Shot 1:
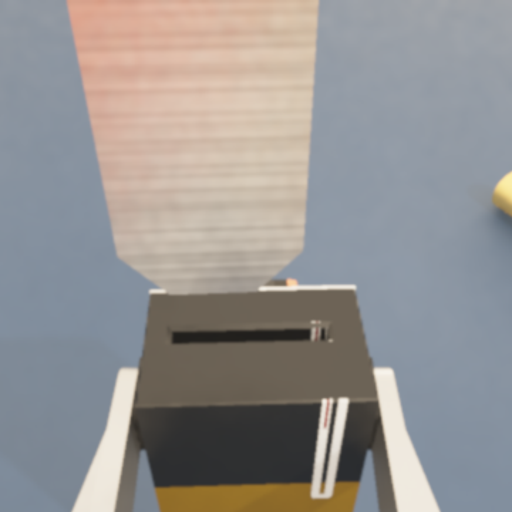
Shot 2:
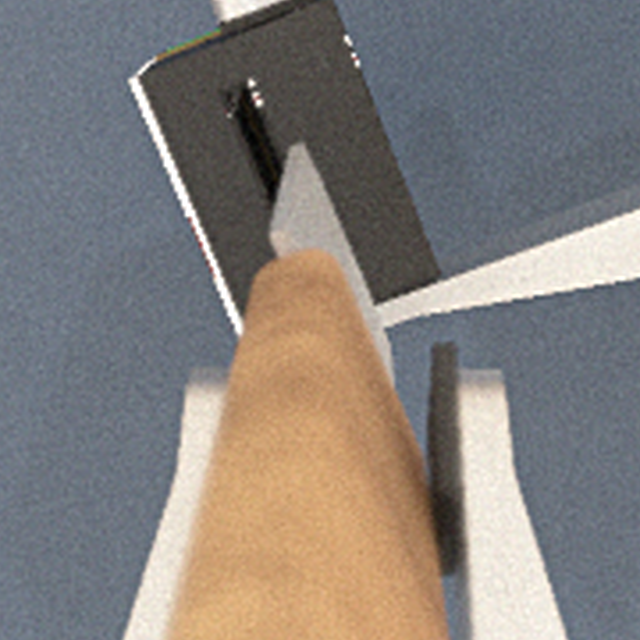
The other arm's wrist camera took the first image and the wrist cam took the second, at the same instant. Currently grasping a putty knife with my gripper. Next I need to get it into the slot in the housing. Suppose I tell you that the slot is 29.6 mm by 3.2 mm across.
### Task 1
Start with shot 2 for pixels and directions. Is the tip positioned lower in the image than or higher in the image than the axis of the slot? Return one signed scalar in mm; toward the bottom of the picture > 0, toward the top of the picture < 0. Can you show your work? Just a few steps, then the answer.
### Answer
Tip at (341, 235), slot at (278, 190)
Gap along the axis ≈ 16.2 mm
Pushed straight in, it lands at (337, 213)
Its miss has a component of 22.5 px toward the bottom of the picture
Scale that way ≈ 7.18 px/mm
Offset = 22.5 / 7.18 = 3.1 mm
So: 3.1

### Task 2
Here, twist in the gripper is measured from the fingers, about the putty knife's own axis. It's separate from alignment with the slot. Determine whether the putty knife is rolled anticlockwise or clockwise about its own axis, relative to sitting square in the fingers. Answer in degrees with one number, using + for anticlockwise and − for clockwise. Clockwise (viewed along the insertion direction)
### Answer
23

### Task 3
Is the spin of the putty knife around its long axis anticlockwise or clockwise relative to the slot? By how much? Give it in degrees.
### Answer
anticlockwise, 1°

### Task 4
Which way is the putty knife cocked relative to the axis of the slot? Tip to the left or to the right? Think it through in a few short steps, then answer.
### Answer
Tip at (341, 235)
50 mm back along its center line: (339, 341)
If it were straight, that would be at (360, 334)
The difference has a component of 20.3 px to the left
At about 10.46 px/mm, that's 20.3 / 10.46 = 1.9 mm
Its back end leans asin(1.9 / 50) = 2° that way, so its tip points to the right
So: right

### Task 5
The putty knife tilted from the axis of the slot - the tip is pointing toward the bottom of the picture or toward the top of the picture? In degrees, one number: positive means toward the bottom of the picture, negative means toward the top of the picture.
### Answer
-1
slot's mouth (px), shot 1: (250, 332)
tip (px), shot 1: (213, 291)
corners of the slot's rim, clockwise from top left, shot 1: (171, 328), (327, 324), (329, 336), (170, 340)
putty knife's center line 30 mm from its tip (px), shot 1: (201, 107)
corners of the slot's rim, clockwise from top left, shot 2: (226, 95), (248, 86), (329, 283), (307, 292)
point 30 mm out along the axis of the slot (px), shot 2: (277, 231)
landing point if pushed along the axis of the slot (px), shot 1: (218, 358)

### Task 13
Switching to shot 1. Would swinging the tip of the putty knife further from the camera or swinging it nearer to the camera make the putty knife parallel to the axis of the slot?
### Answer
further

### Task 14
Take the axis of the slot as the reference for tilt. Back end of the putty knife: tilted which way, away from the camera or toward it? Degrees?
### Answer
Away from the camera, 2°
